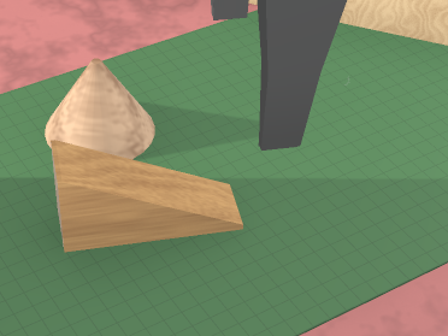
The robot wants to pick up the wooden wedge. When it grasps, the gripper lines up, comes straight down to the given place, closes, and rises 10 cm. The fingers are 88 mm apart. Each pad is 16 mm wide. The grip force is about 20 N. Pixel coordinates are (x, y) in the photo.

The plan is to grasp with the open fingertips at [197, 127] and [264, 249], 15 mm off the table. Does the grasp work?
No.
